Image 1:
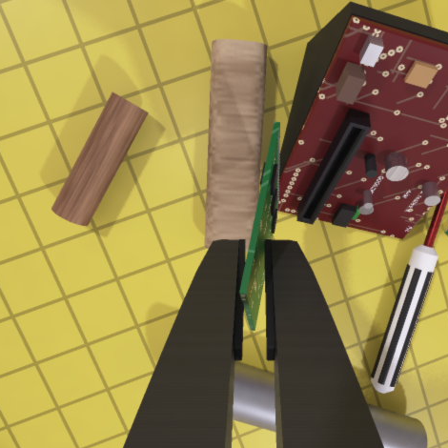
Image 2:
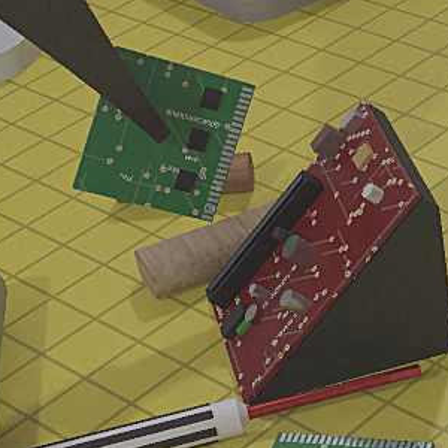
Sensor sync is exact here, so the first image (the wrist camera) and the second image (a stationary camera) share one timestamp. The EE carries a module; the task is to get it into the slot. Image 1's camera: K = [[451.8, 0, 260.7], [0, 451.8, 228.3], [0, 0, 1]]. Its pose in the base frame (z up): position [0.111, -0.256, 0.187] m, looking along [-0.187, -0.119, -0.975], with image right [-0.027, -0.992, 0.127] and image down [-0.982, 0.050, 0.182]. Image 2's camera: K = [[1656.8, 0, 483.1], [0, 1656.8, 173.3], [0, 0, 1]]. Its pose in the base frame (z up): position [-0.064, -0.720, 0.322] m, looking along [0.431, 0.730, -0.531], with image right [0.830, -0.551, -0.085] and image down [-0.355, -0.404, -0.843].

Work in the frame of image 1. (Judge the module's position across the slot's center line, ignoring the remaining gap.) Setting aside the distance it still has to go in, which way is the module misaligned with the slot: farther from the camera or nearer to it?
Nearer

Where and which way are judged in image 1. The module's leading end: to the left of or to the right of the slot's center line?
Left

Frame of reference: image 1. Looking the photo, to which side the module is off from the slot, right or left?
Left

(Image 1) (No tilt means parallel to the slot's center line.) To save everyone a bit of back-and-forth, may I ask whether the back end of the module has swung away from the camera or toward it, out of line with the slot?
Away

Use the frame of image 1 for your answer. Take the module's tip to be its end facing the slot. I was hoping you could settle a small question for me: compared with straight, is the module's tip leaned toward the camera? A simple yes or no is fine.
Yes

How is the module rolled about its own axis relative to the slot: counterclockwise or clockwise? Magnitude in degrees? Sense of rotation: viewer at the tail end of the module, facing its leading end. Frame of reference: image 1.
15° counterclockwise

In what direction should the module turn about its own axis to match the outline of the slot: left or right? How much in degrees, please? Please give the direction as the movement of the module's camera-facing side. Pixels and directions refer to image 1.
15° right
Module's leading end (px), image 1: [277, 167]
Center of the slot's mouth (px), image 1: [329, 180]
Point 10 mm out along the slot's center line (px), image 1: [329, 201]
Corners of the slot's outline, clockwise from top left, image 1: [353, 128], [362, 130], [309, 220], [302, 219]
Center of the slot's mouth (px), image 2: [255, 235]
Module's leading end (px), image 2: [233, 153]
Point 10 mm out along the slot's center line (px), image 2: [230, 222]
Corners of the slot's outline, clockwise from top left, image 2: [300, 176], [302, 181], [211, 293], [209, 289]
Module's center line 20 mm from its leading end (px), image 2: [175, 138]
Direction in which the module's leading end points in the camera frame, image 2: [0.87, 0.24, 0.43]
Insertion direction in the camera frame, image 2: [0.71, 0.45, 0.54]
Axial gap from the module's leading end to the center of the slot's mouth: 13 mm
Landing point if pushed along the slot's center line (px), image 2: [264, 171]
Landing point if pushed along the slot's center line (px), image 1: [279, 138]
